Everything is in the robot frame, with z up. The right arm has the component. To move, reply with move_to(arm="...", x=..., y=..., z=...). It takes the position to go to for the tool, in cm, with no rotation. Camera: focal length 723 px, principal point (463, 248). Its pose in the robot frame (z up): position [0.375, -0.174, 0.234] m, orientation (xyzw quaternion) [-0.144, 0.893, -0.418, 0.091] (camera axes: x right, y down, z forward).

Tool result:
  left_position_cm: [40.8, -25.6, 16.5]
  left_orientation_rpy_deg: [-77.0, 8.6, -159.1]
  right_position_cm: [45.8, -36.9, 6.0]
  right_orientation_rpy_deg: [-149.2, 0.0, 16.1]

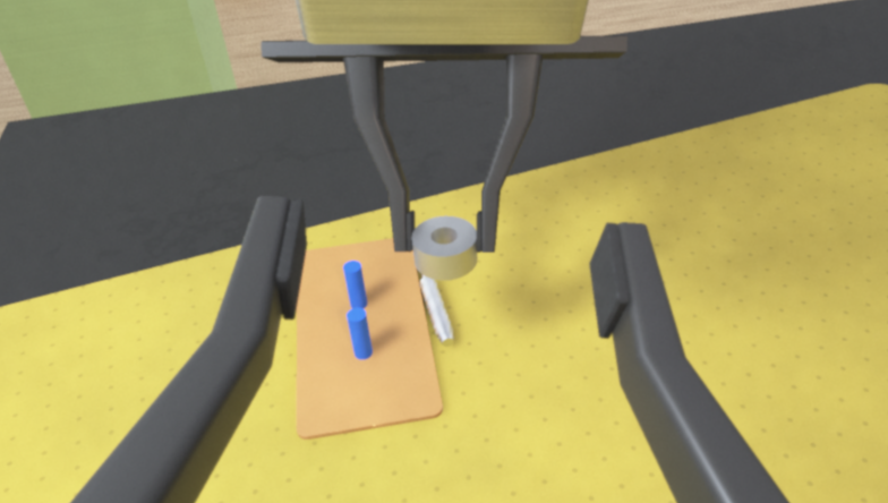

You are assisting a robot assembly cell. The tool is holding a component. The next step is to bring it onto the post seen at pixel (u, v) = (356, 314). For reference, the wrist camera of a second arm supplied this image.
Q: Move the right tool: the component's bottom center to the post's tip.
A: move_to(arm="right", x=49.5, y=-35.8, z=3.0)
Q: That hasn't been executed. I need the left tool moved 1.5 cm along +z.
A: move_to(arm="left", x=40.8, y=-25.6, z=18.0)
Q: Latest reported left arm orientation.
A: [-77.0, 8.6, -159.1]
